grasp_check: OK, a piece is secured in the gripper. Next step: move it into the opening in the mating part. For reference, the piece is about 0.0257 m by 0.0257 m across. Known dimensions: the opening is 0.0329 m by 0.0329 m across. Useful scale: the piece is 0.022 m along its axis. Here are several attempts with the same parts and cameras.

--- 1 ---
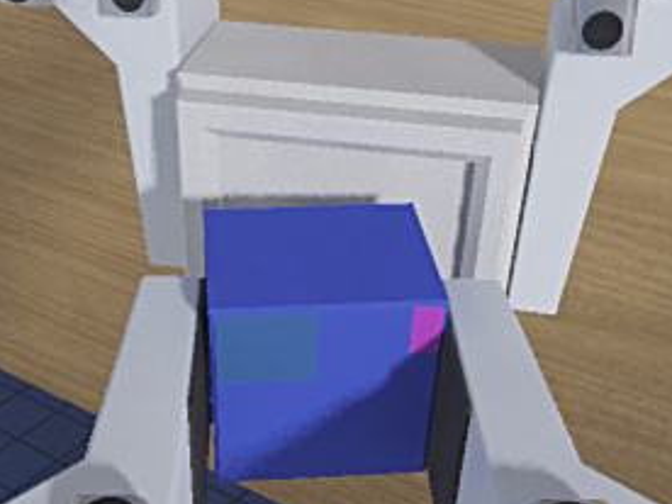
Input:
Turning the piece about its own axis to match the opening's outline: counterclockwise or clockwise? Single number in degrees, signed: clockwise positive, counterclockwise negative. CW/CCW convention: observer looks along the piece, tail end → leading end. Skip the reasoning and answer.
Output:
0

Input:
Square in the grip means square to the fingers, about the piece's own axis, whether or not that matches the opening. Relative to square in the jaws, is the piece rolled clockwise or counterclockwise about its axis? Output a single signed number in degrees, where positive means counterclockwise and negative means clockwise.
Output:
0

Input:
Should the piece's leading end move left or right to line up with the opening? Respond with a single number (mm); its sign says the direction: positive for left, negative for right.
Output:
-2.7
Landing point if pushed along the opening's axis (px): (315, 265)

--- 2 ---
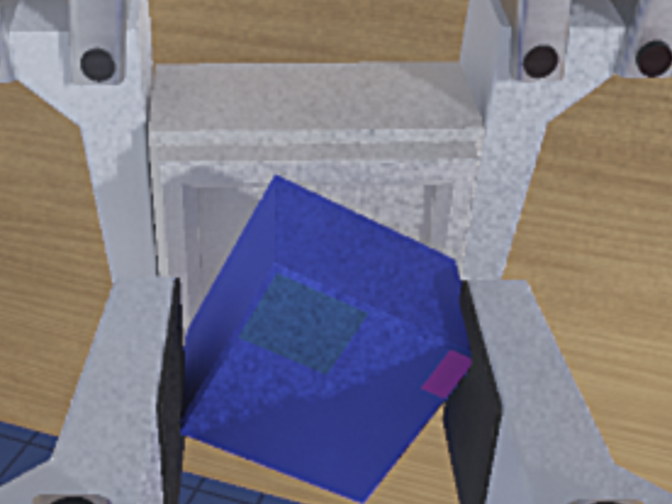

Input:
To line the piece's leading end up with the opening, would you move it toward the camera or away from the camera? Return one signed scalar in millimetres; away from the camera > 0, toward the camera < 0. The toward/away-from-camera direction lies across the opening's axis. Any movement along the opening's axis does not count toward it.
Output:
+9.6

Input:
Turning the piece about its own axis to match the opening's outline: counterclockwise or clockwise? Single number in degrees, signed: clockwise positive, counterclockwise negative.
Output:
-27

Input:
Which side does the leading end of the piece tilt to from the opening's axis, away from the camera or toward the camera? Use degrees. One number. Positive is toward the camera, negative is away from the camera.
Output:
-5

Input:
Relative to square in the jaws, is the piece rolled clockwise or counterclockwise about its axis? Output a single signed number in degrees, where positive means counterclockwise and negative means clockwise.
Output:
-27
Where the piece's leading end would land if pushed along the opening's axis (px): (310, 236)

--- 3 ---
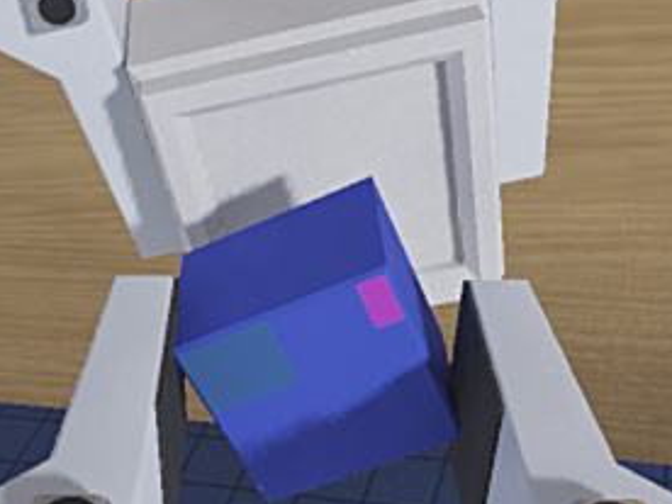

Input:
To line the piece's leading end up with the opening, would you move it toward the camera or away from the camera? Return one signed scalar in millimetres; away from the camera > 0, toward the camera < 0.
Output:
-4.5

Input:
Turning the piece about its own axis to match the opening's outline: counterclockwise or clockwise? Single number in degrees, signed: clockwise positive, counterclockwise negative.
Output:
+13

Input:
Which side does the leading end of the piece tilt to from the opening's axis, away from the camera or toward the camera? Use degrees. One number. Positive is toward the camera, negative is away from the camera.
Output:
-7

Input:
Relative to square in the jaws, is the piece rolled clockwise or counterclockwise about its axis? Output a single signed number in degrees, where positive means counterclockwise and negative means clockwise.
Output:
+26

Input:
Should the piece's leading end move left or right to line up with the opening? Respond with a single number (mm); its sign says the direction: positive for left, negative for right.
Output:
-5.0
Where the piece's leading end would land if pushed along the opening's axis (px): (307, 238)

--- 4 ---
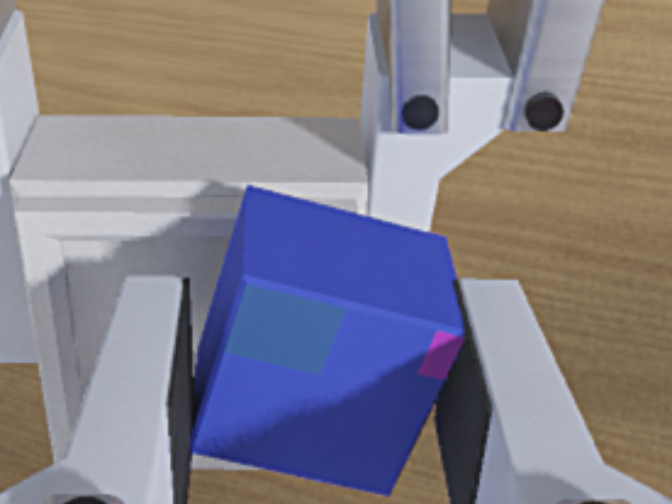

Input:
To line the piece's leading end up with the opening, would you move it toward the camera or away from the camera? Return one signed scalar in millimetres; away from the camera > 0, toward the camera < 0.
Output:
+10.6

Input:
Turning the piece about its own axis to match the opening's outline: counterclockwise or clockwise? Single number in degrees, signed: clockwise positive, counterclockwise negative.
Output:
-16

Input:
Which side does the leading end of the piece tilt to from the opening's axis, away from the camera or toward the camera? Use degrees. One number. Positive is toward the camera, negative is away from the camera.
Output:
0

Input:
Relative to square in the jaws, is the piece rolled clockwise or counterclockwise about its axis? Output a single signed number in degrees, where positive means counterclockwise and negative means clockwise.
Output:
-16

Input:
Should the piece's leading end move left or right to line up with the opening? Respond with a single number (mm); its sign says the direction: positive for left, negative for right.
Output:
+16.2
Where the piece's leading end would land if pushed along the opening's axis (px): (316, 292)

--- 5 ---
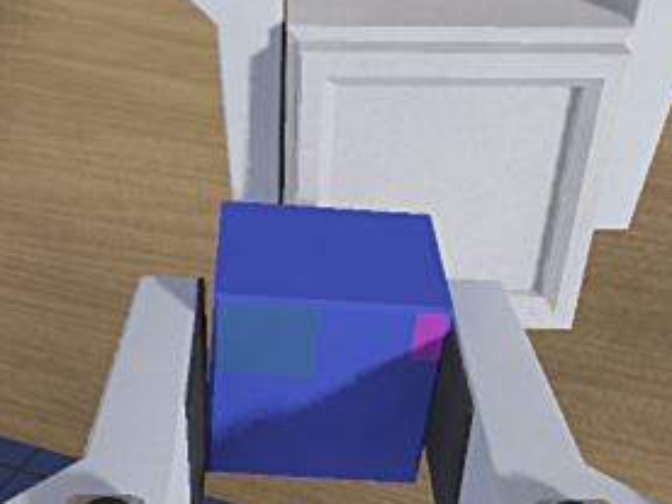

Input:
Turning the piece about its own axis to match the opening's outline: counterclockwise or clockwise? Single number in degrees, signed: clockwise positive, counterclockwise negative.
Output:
-4

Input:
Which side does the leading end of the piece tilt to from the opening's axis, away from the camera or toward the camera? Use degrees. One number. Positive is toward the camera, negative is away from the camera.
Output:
0

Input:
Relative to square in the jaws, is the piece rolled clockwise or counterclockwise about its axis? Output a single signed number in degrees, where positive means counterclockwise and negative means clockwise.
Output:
-4

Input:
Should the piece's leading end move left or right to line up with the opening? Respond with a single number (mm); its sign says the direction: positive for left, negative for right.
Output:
-19.3
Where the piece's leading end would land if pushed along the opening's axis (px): (312, 228)

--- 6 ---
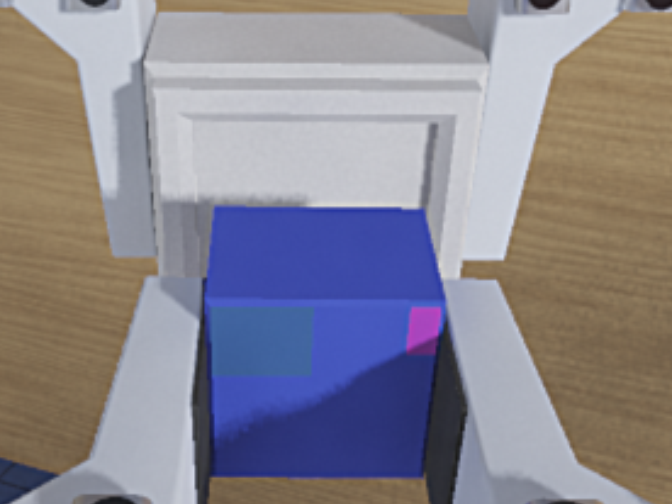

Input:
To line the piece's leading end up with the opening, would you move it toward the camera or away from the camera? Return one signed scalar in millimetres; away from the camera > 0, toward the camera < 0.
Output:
0.0

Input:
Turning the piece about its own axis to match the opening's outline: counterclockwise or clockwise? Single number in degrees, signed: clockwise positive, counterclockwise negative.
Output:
0

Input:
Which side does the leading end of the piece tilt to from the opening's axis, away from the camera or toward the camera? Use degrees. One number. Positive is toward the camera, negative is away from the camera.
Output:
0

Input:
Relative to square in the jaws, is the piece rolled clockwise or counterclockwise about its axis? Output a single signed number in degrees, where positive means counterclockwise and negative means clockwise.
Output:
0

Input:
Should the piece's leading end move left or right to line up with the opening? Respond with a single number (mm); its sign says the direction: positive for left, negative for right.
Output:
0.0
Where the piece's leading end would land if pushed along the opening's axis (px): (312, 237)

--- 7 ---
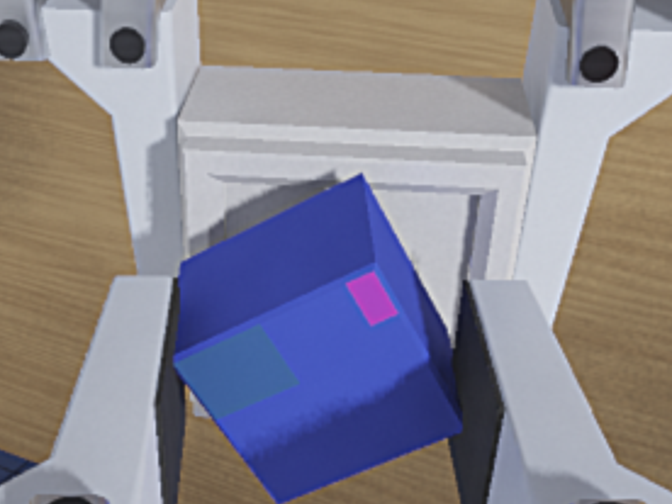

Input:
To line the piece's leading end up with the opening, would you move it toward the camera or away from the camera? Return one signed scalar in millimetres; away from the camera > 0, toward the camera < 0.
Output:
+4.4

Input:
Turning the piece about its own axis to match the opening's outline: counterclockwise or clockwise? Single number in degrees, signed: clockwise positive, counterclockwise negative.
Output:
+30

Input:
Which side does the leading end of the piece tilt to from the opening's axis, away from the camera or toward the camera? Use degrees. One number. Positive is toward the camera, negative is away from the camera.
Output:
+1

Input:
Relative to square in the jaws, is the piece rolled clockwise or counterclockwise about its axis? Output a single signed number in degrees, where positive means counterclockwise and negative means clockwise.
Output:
+30

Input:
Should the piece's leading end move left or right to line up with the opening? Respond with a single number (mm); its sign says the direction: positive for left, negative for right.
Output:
-3.7
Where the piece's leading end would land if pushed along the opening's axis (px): (318, 275)

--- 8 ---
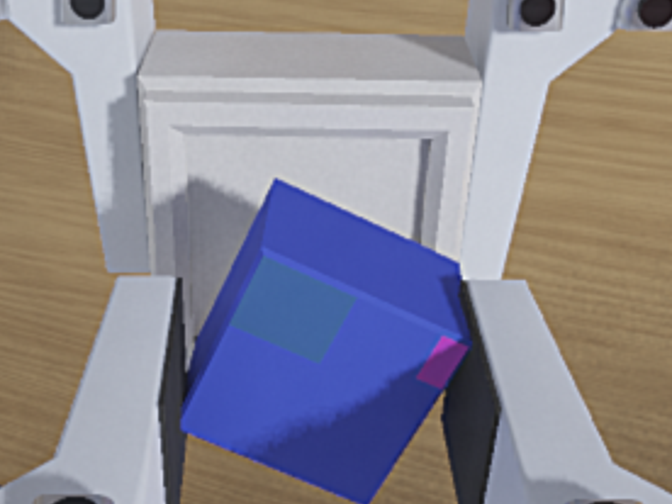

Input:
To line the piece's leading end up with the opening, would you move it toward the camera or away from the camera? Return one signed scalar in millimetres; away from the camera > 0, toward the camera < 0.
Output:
-0.4

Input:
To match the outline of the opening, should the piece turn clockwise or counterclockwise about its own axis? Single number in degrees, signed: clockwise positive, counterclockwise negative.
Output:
-24

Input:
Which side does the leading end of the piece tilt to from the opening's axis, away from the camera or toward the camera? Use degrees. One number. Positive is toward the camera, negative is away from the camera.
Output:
-4

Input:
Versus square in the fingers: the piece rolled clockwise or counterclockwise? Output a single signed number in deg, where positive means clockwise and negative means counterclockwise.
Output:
+24

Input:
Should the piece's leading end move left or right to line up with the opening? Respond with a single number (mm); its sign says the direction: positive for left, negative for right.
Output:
+2.6
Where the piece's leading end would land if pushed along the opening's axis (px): (322, 255)
